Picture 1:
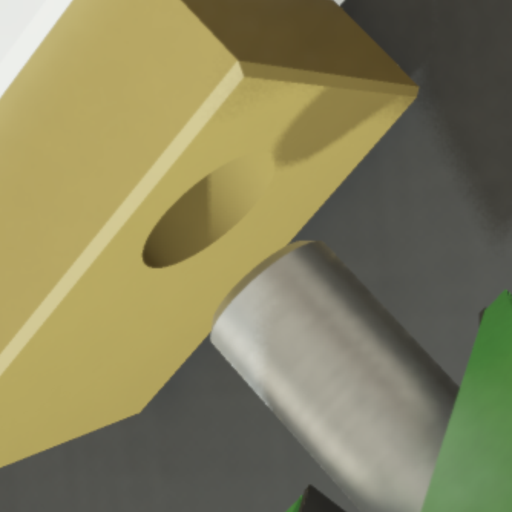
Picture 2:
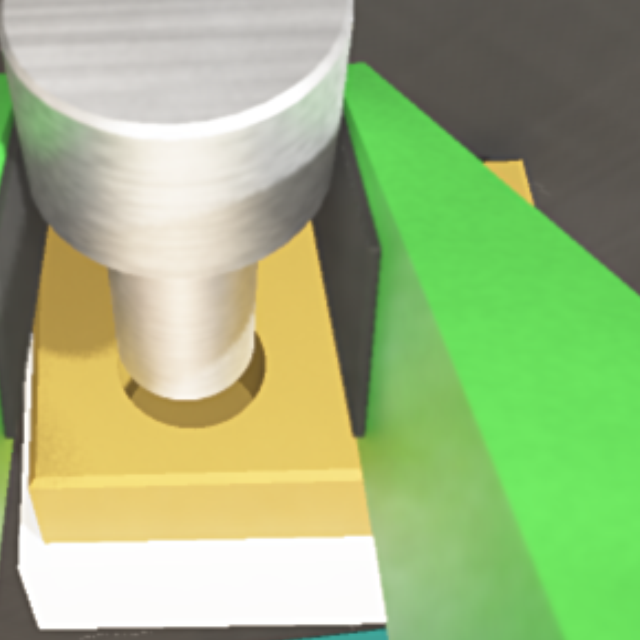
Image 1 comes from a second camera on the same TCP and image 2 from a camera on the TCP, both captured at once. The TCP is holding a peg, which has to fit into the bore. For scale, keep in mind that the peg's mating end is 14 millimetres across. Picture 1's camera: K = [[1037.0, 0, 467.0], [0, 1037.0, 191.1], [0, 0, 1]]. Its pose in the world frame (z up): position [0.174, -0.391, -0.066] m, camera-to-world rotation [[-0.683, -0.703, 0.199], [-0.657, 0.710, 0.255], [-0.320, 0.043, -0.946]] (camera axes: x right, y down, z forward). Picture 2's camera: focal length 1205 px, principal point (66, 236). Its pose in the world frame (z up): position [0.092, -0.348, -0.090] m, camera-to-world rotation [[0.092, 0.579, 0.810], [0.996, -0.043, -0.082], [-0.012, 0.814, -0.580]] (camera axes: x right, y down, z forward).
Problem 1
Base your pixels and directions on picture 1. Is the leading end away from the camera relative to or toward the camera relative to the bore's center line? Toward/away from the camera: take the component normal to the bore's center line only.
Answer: Toward
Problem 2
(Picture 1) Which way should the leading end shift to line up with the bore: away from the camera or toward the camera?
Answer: Away
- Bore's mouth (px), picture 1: (211, 210)
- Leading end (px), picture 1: (262, 284)
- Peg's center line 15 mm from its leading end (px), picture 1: (367, 400)
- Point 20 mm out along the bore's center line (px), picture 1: (341, 356)
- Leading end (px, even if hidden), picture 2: (185, 344)
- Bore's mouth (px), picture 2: (191, 361)
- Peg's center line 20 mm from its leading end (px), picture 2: (181, 232)
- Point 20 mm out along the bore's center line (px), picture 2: (189, 261)
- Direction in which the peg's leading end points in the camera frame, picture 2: [0.10, 0.58, 0.81]
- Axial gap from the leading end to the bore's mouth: 10.3 mm
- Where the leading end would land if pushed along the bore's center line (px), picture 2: (186, 391)
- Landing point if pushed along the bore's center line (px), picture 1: (194, 208)
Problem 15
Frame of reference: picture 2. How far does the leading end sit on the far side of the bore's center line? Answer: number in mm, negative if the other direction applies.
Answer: -3.8
